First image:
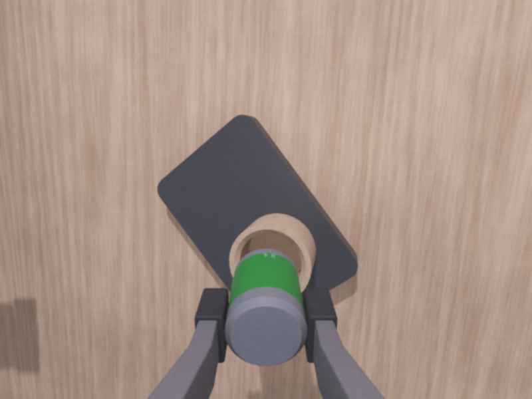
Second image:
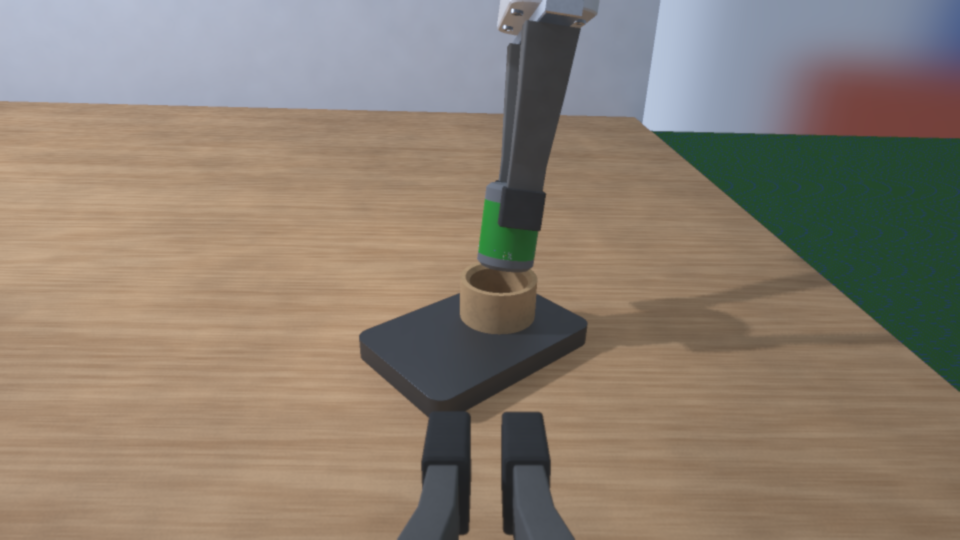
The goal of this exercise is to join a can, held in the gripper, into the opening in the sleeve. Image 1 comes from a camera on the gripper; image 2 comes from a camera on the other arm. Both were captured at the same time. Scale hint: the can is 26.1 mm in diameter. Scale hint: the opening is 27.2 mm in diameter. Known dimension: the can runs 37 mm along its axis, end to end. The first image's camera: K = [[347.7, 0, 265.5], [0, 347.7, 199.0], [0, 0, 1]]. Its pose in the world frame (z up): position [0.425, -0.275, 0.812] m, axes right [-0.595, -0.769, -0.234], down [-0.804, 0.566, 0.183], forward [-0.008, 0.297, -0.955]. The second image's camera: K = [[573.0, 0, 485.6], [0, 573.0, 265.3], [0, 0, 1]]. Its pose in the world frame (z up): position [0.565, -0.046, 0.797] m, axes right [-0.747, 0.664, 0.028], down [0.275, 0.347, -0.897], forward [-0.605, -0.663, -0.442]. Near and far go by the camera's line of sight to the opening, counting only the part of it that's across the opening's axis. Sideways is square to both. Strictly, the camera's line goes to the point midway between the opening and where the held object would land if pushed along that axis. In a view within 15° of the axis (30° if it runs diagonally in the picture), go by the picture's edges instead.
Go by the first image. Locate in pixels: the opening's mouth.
(269, 264)
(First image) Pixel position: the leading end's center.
(265, 275)
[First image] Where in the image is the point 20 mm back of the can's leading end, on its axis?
(265, 303)
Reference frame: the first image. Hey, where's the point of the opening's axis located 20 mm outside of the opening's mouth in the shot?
(256, 284)
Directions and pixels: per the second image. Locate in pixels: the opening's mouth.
(498, 277)
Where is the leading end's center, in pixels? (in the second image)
(504, 266)
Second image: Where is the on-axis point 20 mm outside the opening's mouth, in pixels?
(500, 237)
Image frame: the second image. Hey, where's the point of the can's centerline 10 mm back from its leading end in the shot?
(507, 245)
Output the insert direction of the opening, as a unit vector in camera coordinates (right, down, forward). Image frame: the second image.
[-0.03, 0.90, 0.44]
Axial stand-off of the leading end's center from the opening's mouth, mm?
5.5 mm
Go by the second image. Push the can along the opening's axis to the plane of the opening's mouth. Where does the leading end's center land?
(504, 277)
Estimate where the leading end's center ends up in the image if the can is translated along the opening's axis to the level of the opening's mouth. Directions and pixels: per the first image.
(268, 270)
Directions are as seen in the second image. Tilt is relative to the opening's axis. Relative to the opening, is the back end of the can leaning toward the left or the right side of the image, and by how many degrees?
Toward the right side, 5 degrees
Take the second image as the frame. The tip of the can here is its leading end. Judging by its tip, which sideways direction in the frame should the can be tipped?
Right
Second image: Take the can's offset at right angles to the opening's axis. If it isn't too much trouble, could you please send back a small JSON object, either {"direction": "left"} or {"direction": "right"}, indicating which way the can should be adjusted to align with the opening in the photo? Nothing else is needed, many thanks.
{"direction": "left"}
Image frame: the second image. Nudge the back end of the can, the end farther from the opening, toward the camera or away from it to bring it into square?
Toward the camera
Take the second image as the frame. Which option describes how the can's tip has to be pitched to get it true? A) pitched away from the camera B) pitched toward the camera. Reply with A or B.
A
